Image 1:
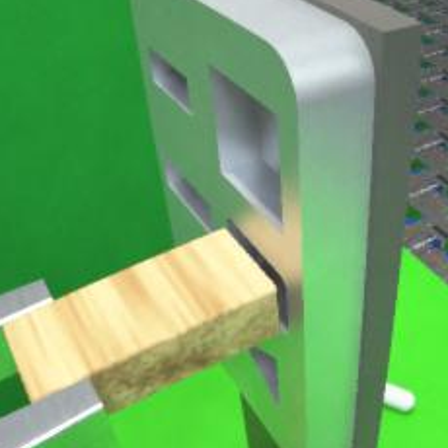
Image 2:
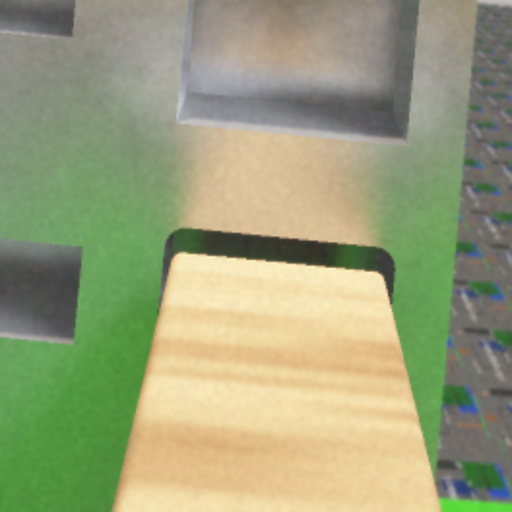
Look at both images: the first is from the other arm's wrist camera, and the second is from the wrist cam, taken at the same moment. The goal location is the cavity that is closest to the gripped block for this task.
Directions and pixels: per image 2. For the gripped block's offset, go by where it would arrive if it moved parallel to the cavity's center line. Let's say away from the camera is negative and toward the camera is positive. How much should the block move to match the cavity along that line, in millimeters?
+0.7 mm

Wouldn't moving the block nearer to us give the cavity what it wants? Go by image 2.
Yes
